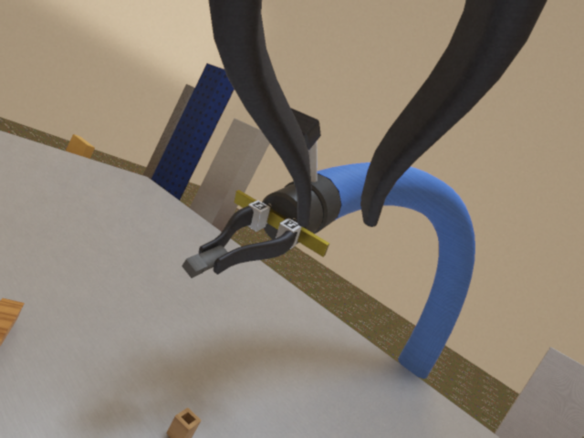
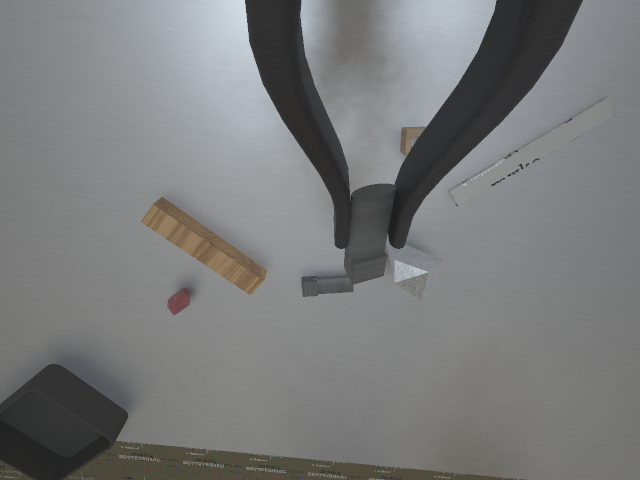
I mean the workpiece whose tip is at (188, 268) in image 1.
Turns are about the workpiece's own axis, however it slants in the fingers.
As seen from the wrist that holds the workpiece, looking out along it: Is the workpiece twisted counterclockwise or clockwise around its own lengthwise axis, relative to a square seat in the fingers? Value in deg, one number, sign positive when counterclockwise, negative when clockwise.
19

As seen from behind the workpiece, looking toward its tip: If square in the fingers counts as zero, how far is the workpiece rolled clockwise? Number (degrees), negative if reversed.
-19

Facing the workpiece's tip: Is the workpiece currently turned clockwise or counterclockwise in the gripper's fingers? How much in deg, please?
clockwise, 19 degrees
